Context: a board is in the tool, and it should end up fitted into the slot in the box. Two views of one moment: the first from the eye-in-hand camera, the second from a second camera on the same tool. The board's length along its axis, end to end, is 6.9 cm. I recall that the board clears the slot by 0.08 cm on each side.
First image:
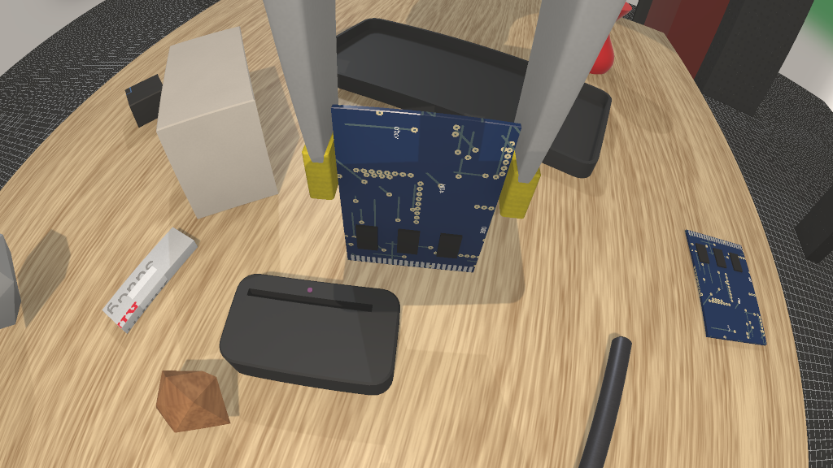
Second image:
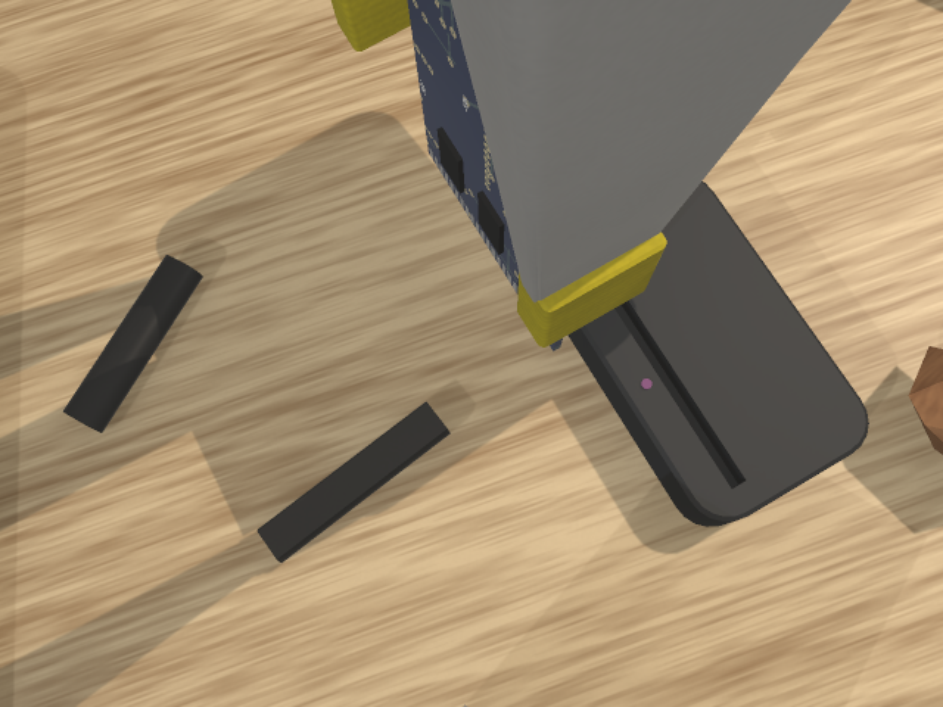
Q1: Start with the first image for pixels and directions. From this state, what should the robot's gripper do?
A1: Move the board 39.9 mm to the left and 7.1 mm toward the viewer. Then push it straight in.
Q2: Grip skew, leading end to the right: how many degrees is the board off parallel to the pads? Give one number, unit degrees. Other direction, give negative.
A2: 0
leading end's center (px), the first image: (410, 265)
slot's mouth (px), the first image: (307, 300)
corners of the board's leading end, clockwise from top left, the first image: (349, 256), (472, 269), (472, 272), (349, 260)
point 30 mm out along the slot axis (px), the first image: (292, 254)
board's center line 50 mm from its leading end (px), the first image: (420, 168)
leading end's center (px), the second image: (492, 247)
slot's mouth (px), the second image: (666, 372)
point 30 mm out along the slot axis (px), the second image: (699, 328)
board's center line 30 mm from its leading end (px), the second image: (492, 177)
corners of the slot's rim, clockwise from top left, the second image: (590, 272), (604, 264), (746, 480), (731, 489)
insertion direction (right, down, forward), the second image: [0.04, 0.26, 0.96]
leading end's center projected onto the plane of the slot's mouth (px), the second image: (492, 258)
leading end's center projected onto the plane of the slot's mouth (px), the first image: (409, 273)
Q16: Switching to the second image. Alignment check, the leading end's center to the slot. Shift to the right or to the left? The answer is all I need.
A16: right
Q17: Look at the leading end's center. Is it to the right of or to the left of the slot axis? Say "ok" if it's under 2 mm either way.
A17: left
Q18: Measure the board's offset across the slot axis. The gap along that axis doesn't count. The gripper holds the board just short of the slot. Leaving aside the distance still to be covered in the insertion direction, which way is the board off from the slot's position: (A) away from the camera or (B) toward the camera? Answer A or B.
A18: A
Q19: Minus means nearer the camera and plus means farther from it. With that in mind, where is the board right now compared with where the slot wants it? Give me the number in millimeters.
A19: +13.5 mm
